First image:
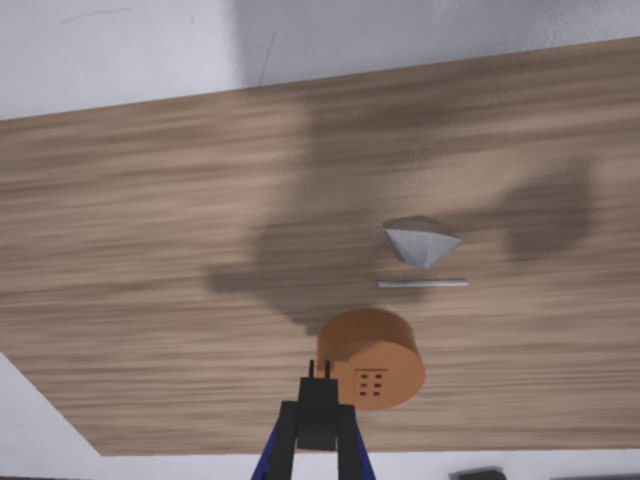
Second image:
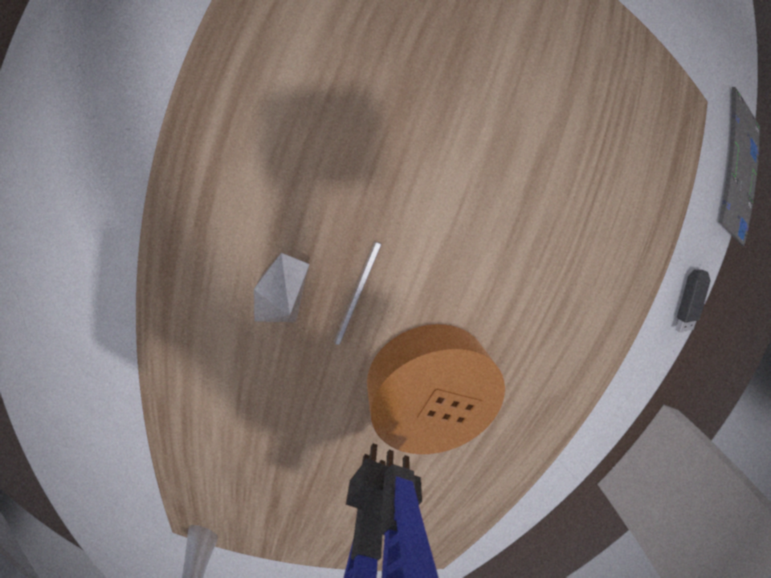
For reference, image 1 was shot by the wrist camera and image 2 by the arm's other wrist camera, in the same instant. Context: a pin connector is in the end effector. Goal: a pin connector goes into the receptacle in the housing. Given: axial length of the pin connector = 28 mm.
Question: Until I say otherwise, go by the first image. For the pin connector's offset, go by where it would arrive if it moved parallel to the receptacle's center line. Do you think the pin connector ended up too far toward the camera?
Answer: Yes
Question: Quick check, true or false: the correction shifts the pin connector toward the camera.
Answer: False
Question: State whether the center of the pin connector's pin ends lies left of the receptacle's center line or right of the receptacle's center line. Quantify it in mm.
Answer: Left, 27.7 mm
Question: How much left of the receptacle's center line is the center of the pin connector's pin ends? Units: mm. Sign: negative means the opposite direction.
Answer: 27.7
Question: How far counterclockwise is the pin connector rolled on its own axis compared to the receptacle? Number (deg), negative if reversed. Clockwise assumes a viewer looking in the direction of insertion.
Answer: -3
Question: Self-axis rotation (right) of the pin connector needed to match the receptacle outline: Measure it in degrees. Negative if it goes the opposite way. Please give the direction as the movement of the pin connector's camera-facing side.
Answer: -3
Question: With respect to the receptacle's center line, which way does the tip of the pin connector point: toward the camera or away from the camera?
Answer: Away
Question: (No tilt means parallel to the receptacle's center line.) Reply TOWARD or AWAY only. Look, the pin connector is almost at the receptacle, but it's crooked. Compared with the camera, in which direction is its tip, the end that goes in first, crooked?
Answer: AWAY
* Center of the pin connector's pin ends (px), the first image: x=319, y=374
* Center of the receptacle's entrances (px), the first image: x=370, y=385
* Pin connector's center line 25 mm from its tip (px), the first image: x=317, y=422
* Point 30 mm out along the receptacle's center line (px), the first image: x=380, y=449
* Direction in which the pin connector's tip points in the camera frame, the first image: [0.04, -0.28, 0.96]
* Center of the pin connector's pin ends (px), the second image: x=386, y=456
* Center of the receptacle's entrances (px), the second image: x=450, y=411
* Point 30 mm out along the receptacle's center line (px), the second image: x=472, y=460
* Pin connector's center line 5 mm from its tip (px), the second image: x=385, y=464
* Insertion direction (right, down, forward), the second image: [-0.12, -0.34, 0.93]
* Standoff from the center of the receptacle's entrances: 7.0 mm
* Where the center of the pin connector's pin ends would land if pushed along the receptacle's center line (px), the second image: x=384, y=445
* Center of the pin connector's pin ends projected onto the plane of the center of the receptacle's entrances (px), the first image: x=319, y=362
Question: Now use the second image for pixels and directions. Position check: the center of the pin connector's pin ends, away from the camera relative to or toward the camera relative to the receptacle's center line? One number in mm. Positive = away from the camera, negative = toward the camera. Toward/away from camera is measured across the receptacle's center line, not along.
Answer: 10.5
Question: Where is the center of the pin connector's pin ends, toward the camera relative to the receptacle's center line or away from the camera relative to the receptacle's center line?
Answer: Away
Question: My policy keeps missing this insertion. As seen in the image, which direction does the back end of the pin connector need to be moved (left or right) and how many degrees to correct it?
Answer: Right, 8 degrees
